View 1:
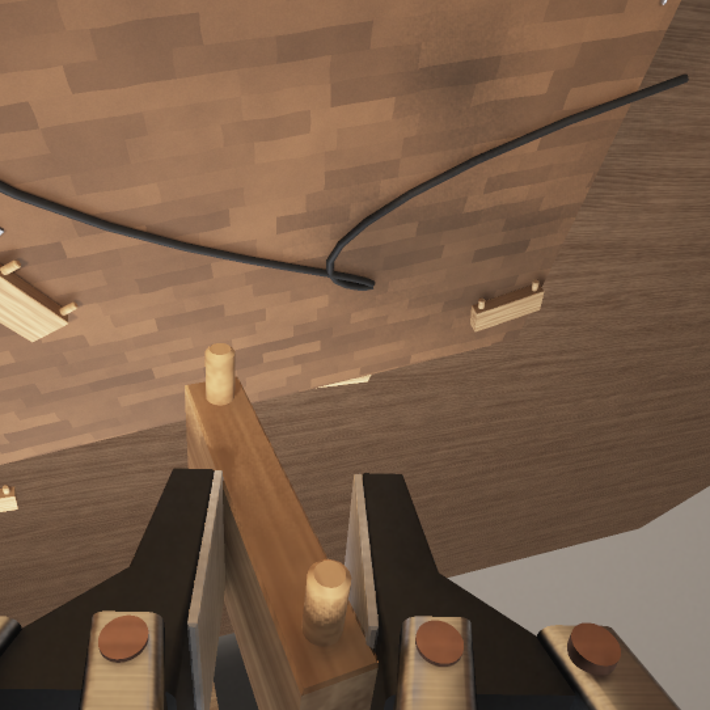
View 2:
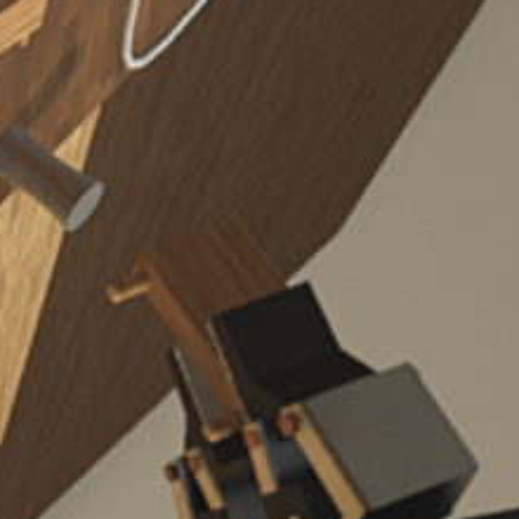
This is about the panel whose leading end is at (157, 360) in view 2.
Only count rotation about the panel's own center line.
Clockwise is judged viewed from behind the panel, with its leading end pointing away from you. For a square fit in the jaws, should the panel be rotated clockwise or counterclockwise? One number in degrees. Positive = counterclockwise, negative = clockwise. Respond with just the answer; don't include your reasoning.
+21
